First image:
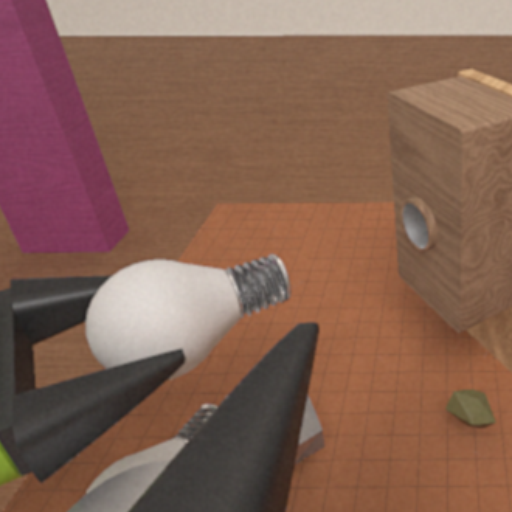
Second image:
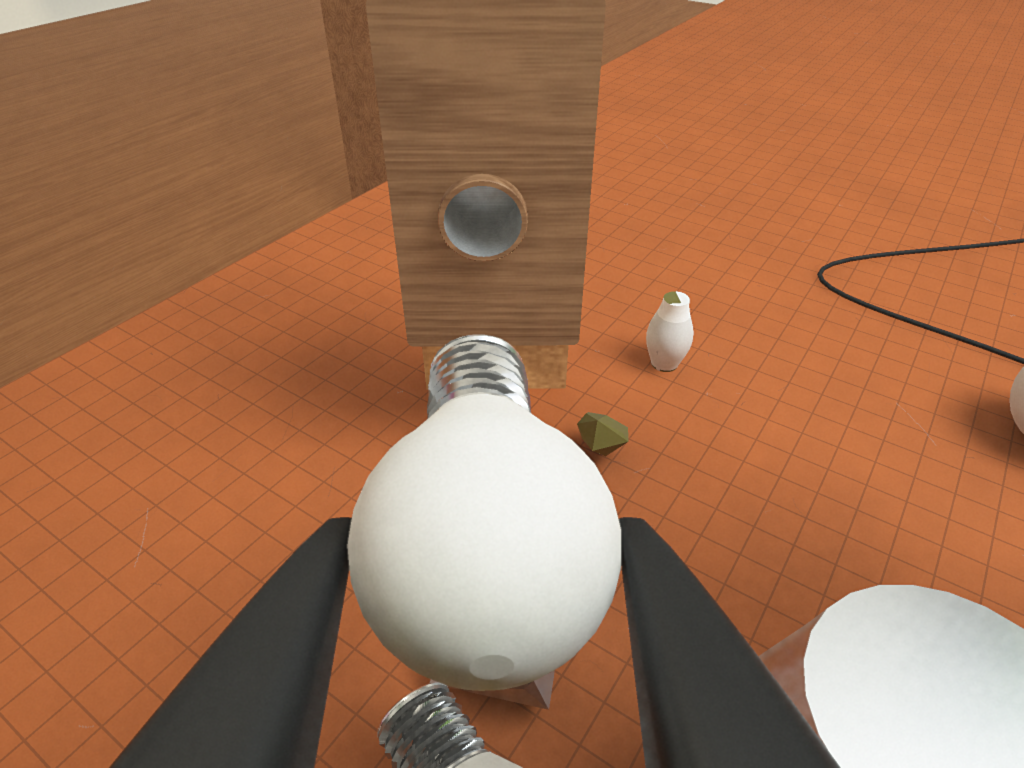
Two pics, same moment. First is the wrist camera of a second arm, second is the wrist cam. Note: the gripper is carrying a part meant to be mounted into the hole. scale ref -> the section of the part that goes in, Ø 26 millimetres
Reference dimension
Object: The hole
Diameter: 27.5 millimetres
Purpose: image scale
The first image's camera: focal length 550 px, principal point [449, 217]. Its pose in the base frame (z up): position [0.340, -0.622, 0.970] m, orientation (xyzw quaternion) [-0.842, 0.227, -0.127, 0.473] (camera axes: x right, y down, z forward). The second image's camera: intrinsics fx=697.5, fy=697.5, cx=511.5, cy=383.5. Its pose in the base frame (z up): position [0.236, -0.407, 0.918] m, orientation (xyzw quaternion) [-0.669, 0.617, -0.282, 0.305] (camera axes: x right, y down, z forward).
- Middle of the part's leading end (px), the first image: [281, 277]
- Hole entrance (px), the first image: [415, 225]
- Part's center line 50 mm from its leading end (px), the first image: [176, 313]
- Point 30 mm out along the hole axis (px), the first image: [369, 242]
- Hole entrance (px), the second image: [482, 222]
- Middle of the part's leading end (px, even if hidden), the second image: [477, 372]
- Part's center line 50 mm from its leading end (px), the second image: [484, 513]
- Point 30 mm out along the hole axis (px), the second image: [481, 267]
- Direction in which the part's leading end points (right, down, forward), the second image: [-0.07, -0.61, 0.79]
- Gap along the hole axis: 8.07 cm
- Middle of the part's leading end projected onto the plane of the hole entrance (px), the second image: [482, 225]
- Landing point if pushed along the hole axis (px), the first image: [415, 227]
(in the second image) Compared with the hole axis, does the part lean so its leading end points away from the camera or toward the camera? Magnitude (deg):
Away, 3.7°
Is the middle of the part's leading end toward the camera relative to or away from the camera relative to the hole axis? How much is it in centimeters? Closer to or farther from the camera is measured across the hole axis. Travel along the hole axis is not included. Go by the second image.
Away, 0.12 cm
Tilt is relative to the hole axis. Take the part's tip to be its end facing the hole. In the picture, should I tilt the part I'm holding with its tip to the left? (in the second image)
No
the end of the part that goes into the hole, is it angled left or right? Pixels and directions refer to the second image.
left
